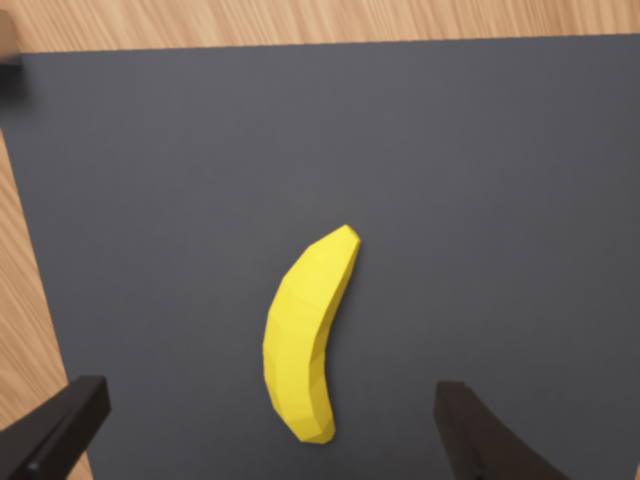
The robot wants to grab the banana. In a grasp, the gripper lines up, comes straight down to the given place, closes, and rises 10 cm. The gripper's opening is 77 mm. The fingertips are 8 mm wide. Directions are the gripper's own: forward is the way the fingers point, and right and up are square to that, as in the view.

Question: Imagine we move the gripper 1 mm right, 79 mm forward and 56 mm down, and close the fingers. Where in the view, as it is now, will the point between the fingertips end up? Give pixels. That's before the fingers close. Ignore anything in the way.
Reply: (295, 381)

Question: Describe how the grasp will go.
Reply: The fingers miss it, and close on air.

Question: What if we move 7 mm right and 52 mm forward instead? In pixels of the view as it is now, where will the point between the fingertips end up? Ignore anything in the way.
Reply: (308, 297)

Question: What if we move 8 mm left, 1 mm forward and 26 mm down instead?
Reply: (242, 476)
